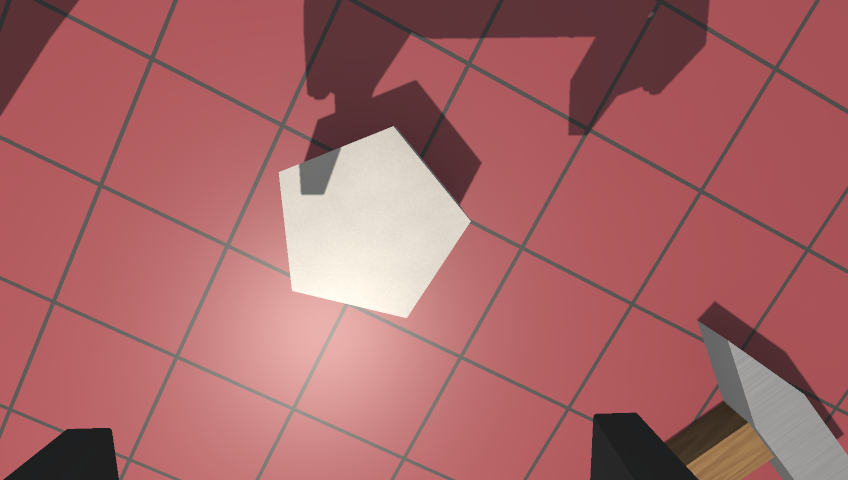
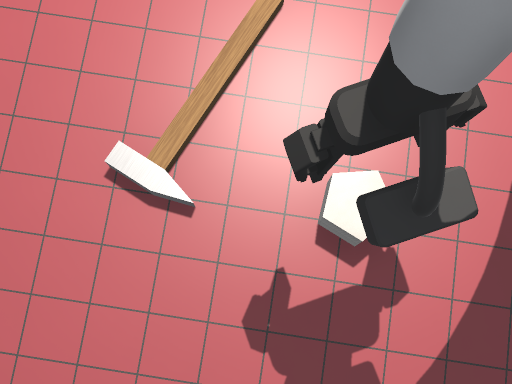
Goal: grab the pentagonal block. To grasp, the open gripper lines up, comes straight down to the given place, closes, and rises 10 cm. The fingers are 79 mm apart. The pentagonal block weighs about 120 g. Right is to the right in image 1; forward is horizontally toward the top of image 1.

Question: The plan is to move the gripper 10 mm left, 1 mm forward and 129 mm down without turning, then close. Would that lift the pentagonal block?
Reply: Yes
